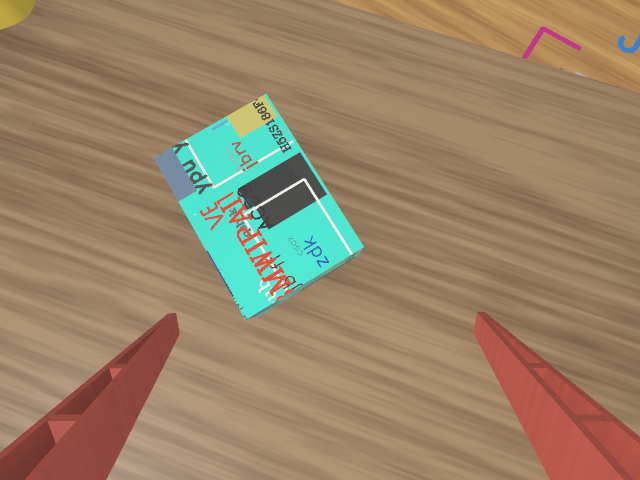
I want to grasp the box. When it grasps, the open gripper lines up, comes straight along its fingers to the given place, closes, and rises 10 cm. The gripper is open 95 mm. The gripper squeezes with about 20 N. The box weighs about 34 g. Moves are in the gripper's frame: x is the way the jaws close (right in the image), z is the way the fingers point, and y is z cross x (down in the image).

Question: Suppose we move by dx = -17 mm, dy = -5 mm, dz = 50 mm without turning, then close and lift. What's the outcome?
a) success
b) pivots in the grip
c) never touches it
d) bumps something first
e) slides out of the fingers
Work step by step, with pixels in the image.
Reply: Open fingertips: (179, 248) and (394, 247)
Their height above the table: 15 mm
Way in: clear.
The fingers overlap it by 25 mm from their tips.
Width at the pads: 64 mm
Once gripped, the pads press on it about 15° from head-on.
Weight: about 34 g
Center of mass: (263, 211)
The pads can hold that.
Answer: a
